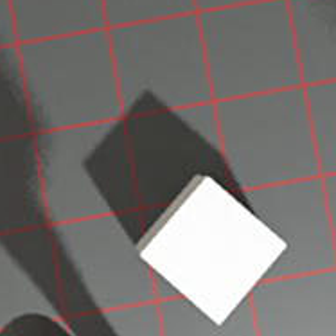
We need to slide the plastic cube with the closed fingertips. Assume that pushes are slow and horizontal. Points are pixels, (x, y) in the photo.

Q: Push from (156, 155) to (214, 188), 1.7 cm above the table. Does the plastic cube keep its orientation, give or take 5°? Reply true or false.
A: false
